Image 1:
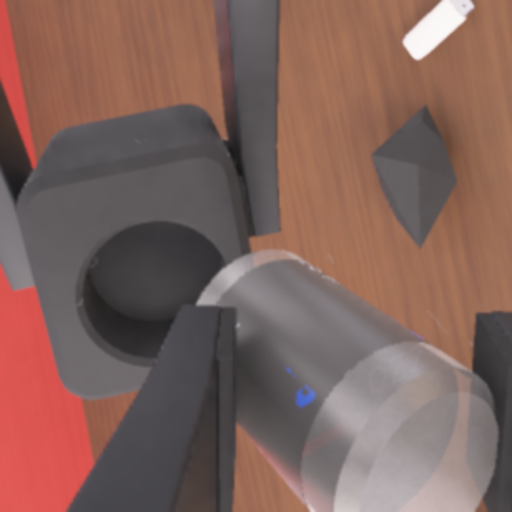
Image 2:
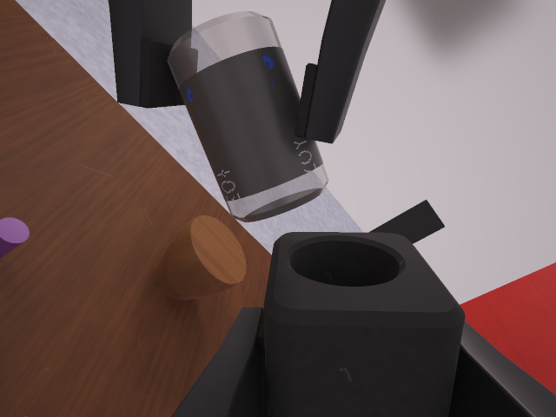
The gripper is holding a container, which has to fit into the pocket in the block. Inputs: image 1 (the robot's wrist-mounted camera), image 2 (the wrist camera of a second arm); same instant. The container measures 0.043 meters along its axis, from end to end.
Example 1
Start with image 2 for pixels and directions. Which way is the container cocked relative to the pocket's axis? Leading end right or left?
Right
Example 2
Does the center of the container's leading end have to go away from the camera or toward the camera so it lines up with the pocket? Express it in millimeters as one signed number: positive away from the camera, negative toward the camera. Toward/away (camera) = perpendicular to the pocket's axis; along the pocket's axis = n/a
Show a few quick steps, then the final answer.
Image 2: leading end at (282, 204), pocket at (343, 257)
Image 1: leading end at (251, 317), pocket at (157, 293)
Let g be the gap along the axis, d the offset away from image 2's camera, and s the offset to the right in image 2
s ≈ -15.7 mm
In image 2 it looks 12.1 mm out along the axis: 0.91 g + 0.42 d + 0.04 s = 12.1
In image 1 it looks 5.2 mm out along the axis: 0.43 g + 0.9 d + 0.1 s = 5.2
Solving: g = 13.5 mm, d = 1.1 mm
Answer: -1.1
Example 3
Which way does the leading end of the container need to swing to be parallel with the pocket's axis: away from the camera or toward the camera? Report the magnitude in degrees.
Away, 5°
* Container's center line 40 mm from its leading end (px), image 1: (417, 465)
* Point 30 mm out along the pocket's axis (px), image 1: (162, 385)
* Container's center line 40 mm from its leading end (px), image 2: (221, 47)
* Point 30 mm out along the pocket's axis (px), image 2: (349, 139)
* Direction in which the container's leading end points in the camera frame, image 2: [0.36, 0.92, 0.17]
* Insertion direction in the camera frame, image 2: [0.01, 0.95, 0.30]
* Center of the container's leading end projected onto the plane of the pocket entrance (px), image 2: (283, 253)
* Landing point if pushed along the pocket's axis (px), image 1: (240, 283)
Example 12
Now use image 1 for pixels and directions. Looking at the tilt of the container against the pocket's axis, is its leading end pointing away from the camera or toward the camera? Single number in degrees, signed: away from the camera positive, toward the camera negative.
-5
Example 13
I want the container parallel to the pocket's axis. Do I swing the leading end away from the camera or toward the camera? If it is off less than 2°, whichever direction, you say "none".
Away
